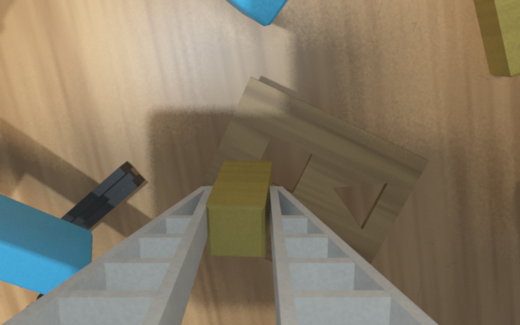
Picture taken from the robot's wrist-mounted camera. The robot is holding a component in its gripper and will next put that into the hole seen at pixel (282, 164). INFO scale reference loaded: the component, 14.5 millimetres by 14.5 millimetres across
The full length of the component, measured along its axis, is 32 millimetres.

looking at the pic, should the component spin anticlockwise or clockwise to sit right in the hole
clockwise
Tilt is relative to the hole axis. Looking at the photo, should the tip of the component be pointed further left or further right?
It should be pointed further left.
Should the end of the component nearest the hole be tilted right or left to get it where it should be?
left
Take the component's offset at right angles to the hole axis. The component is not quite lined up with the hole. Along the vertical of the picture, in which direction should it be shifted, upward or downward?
Upward
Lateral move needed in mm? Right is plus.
11.0 mm
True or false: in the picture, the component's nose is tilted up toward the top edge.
True
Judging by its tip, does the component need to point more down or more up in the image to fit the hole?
down
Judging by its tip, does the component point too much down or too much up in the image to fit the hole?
up
